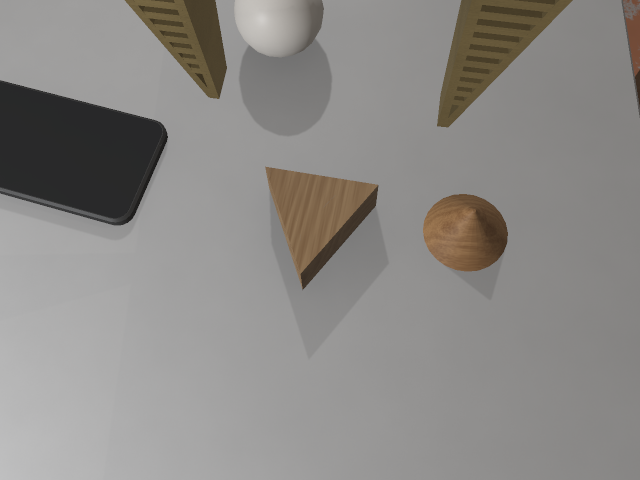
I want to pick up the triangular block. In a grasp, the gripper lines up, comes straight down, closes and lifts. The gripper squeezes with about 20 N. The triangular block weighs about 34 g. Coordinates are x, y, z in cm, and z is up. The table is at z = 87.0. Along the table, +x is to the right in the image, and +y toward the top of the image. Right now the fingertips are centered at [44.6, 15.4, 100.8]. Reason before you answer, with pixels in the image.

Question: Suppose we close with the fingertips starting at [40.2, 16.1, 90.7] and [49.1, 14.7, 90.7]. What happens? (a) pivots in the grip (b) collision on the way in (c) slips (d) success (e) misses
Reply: Open fingertips: [249, 189] and [413, 211]
Their height above the table: 3.7 cm
Way in: clear.
Between the pads: nothing. They close 0.9 cm short of it.
Answer: e
